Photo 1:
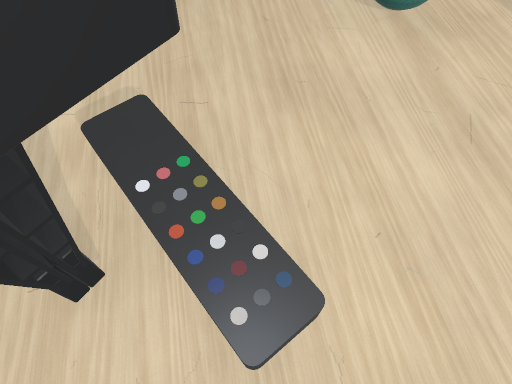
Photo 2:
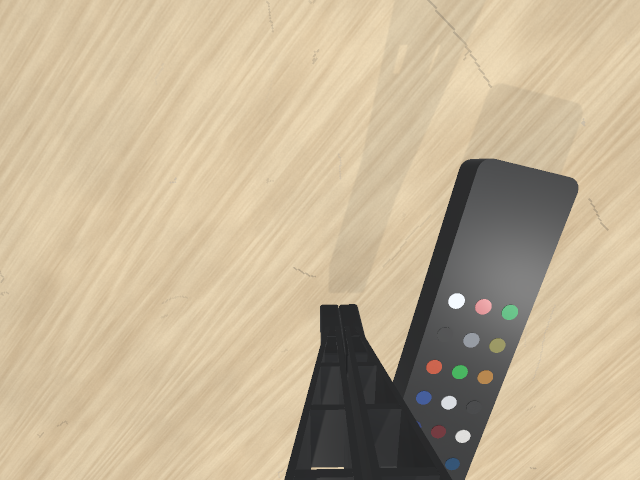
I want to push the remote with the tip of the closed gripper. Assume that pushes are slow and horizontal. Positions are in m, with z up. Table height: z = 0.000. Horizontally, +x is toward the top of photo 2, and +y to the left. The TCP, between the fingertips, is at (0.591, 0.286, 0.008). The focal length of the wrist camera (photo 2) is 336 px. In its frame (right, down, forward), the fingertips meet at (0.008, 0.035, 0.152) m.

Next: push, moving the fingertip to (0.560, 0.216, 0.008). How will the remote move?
It slides, and turns counterclockwise by about 30° (seen from above).

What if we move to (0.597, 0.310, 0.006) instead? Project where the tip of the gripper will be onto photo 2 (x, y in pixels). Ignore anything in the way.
(286, 303)
